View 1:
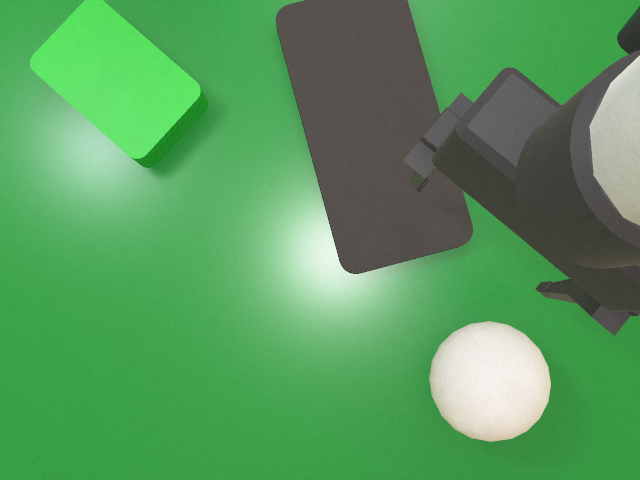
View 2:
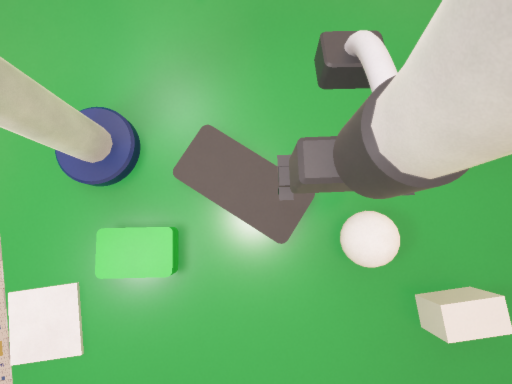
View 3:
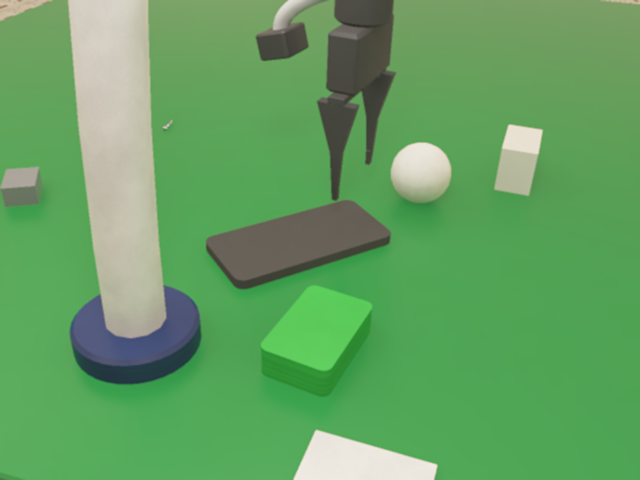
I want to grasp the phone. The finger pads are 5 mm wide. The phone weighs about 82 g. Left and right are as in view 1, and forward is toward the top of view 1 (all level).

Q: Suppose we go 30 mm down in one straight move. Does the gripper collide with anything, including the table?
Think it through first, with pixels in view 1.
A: Path of the gripper's tip: (479, 237) to (466, 242)
Height above the table: 30 mm to 0 mm
After 22 mm, a finger hits the phone at (418, 192).
Answer: Yes.
